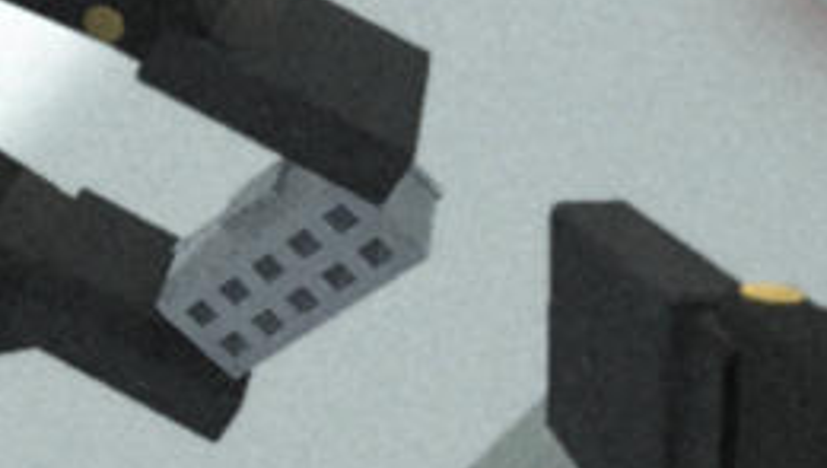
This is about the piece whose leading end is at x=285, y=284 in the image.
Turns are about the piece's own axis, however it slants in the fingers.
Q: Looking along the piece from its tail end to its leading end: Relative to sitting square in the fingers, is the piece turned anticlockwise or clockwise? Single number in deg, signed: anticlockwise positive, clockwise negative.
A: +19
